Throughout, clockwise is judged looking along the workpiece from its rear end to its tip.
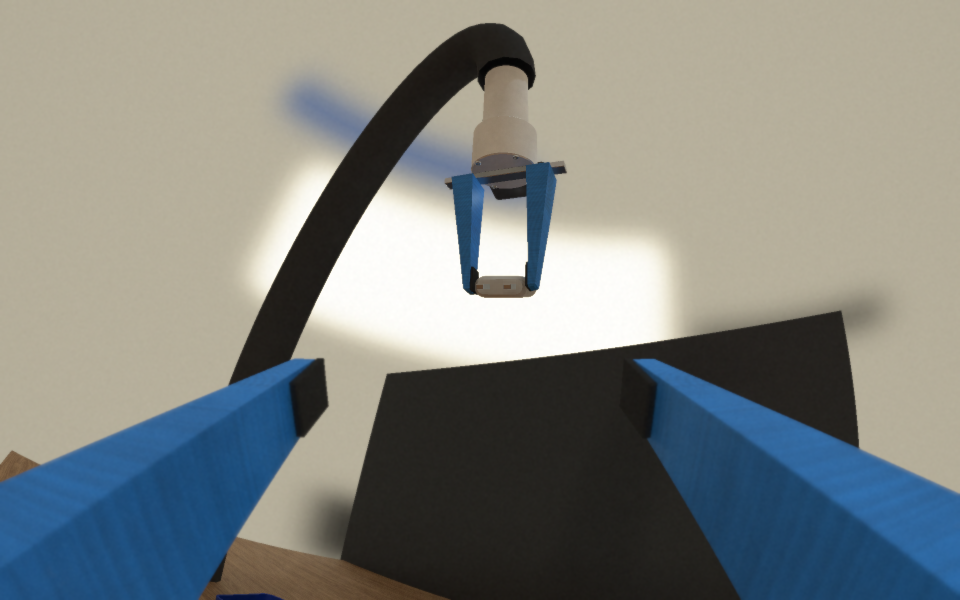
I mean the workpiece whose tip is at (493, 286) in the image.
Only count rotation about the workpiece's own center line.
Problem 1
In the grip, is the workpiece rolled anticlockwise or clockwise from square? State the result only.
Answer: Anticlockwise
